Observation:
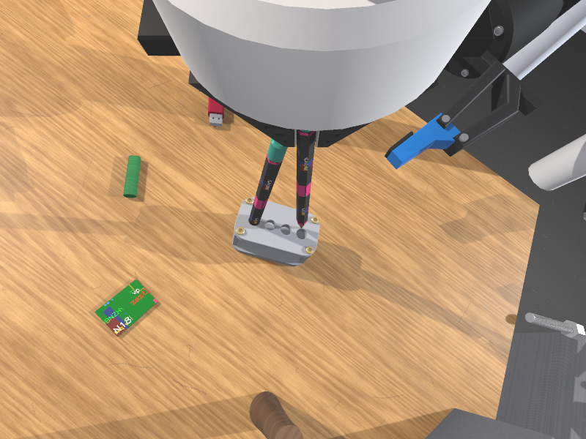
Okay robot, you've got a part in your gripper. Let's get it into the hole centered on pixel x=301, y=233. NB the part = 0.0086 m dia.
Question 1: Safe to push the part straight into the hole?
No. Swing the part's upper end 15° right, pivoting on its bottom. Move the part 5.0 mm down in the image. Then push it straight in.
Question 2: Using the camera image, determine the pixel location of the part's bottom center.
(301, 227)
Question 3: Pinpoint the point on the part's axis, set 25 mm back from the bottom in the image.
(302, 214)
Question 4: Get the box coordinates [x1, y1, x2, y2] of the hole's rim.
[296, 228, 307, 239]
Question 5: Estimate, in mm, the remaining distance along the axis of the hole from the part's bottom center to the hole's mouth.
0.3 mm
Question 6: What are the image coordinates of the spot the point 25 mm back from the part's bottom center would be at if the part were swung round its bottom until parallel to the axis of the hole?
(311, 215)
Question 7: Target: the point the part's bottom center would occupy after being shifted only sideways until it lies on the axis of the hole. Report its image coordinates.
(301, 233)
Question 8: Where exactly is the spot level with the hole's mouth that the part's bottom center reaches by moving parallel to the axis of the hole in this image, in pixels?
(301, 228)
